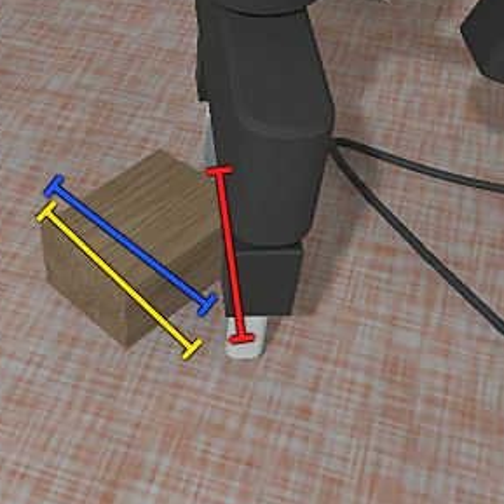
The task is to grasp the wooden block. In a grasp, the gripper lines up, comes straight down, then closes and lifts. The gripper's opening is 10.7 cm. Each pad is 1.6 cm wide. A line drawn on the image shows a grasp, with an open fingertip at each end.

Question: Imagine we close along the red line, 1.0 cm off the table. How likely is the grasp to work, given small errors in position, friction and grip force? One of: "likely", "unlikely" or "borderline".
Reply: unlikely
